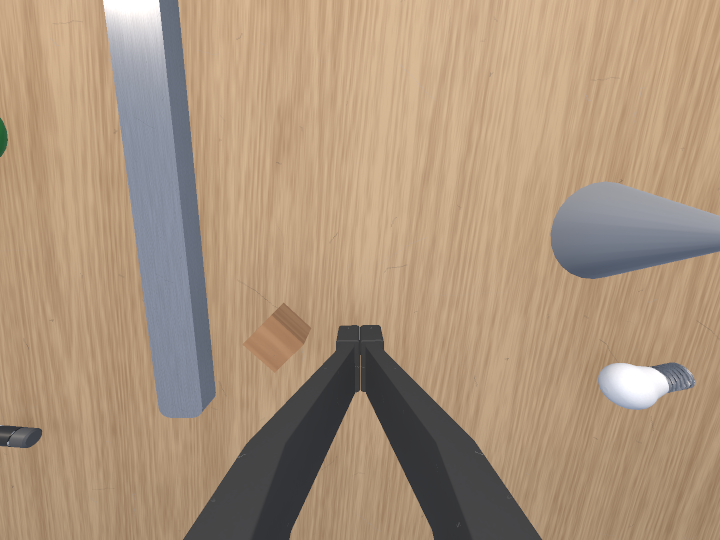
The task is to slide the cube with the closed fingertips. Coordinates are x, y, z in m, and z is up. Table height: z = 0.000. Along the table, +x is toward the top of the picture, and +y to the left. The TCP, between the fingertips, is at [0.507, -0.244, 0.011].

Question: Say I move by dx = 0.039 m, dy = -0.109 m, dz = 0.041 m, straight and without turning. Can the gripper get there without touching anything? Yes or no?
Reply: Yes

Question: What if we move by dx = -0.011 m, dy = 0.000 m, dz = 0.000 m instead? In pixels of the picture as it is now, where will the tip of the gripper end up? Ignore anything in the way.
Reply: [359, 366]

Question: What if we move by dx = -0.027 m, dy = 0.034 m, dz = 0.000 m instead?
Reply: [297, 394]
